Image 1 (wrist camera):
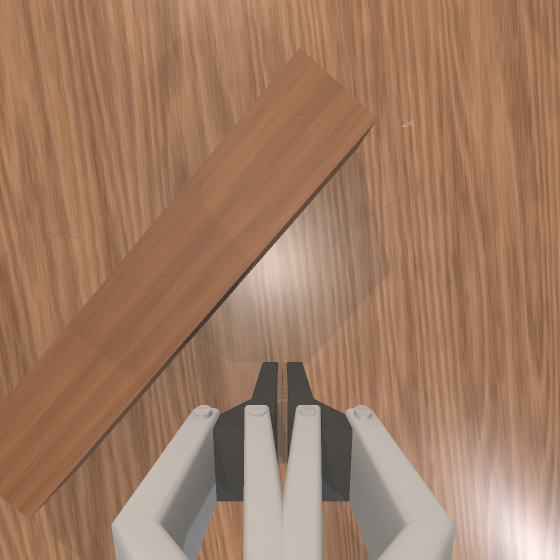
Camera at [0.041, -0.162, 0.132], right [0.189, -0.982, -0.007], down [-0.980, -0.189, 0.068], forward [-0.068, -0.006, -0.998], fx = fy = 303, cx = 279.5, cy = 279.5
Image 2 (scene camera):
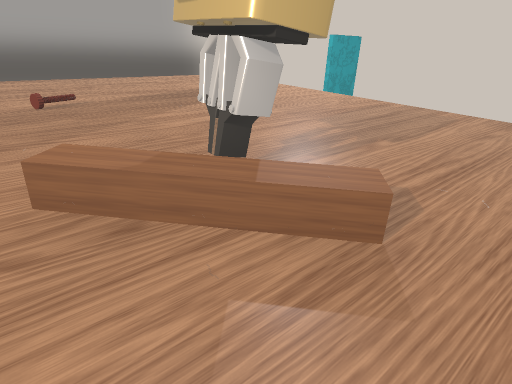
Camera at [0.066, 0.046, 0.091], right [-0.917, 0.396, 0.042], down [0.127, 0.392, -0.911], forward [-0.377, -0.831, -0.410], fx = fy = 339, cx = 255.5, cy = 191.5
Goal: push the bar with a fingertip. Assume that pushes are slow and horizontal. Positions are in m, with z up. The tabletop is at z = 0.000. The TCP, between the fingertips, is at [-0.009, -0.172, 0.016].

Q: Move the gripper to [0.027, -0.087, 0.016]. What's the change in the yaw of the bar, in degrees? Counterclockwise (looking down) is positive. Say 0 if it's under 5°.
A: -30

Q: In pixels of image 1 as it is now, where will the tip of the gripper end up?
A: [82, 258]

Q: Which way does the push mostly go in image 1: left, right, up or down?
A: left

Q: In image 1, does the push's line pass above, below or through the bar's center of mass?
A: Below it

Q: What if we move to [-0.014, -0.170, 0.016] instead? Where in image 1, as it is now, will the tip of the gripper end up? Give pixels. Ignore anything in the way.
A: [275, 400]
